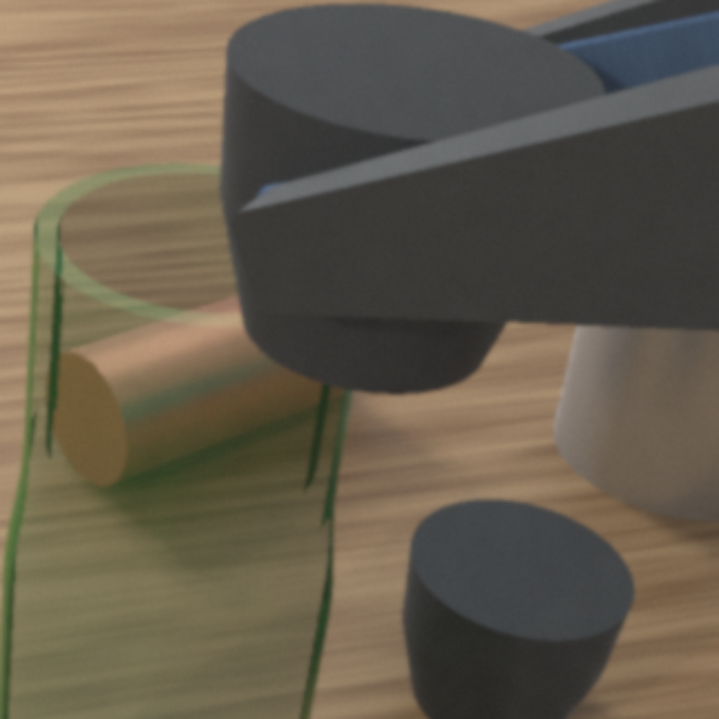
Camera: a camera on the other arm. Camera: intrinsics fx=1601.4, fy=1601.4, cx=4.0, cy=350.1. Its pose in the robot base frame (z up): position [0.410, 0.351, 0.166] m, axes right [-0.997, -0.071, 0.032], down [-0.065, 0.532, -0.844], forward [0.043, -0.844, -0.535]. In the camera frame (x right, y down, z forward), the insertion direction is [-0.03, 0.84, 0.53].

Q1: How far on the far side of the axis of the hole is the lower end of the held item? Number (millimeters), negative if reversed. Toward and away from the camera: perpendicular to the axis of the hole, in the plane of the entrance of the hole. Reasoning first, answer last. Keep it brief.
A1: Leading end at (363, 328), hole at (204, 237)
Gap along the axis ≈ 0.3 mm
Pushed straight in, it lands at (362, 331)
Its miss has a component of 72.2 px closer to the camera
Scale that way ≈ 5.21 px/mm
Offset = 72.2 / 5.21 = 13.9 mm
=> -13.9
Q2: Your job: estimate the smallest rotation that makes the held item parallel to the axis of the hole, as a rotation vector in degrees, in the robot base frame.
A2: [-1, 1, 0]
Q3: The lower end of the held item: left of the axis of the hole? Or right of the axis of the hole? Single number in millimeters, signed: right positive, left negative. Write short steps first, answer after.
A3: Leading end at (363, 328), hole at (204, 237)
Gap along the axis ≈ 0.3 mm
Pushed straight in, it lands at (362, 331)
Its miss has a component of 169.9 px right
Scale that way ≈ 10.84 px/mm
Offset = 169.9 / 10.84 = 15.7 mm
=> +15.7
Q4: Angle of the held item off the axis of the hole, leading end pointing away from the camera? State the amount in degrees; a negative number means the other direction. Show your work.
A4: If it were straight, the held item would be seen about 60° from end-on
It's seen about 61° from end-on
Its top leans 61 - 60 = 1° farther from the camera, so its leading end points closer to the camera
=> -1
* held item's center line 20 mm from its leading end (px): (402, 120)
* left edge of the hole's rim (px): (59, 219)
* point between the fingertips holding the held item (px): (355, 171)
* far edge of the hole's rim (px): (218, 175)
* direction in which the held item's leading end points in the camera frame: [-0.04, 0.85, 0.52]
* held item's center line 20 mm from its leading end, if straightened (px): (400, 121)
